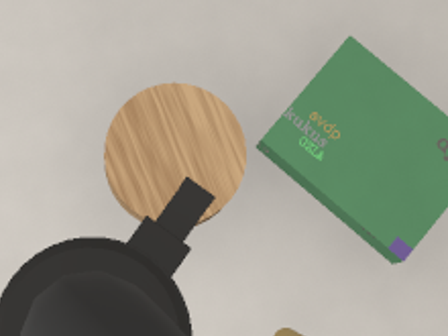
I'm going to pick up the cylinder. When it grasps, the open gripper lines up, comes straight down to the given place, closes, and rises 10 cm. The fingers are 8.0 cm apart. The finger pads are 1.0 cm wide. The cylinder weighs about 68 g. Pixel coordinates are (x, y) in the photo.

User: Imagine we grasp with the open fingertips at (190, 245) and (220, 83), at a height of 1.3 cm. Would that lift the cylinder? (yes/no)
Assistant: yes
